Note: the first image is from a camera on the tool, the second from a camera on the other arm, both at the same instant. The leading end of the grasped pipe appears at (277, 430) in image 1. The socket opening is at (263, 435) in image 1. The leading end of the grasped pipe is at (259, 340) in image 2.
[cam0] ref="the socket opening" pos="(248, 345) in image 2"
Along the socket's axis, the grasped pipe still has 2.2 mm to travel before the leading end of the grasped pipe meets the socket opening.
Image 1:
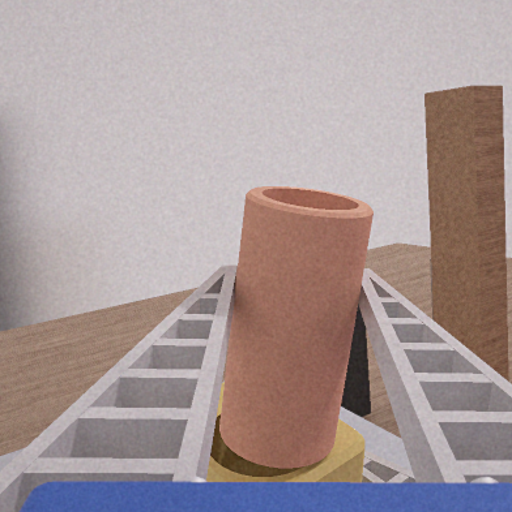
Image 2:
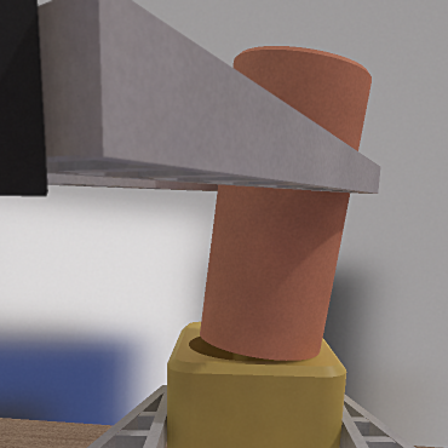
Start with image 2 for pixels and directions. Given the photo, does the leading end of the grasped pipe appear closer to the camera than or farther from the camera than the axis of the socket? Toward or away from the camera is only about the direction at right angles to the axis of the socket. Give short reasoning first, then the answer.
Image 2: tip at (259, 340), socket at (248, 345)
Image 1: tip at (277, 430), socket at (263, 435)
Let g be the gap along the axis, d the offset away from image 2's camera, and s the offset to the right in image 2
s ≈ 3.6 mm
In image 2 it looks 1.4 mm out along the axis: 0.97 g + 0.25 d = 1.4
In image 1 it looks 4.5 mm across the axis (right is positive): -0.61 d + 0.79 s = 4.5
Solving: g = 2.1 mm, d = -2.7 mm
Final answer: closer
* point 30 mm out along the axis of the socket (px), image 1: (266, 354)
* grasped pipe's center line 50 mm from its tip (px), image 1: (297, 288)
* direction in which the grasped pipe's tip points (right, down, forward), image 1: [-0.13, 0.96, 0.24]
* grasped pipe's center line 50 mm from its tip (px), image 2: (286, 175)
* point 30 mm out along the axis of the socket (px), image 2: (252, 250)
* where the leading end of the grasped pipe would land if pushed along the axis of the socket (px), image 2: (259, 347)
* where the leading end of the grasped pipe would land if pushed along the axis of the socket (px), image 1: (277, 435)

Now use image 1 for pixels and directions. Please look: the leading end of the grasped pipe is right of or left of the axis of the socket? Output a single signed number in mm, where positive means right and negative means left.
4.5

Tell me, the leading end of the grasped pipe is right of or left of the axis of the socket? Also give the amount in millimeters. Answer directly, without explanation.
right, 4.5 mm

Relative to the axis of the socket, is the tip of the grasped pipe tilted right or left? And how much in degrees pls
left, 5°

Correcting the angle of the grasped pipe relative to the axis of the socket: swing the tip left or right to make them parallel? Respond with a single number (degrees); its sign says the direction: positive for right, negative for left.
5
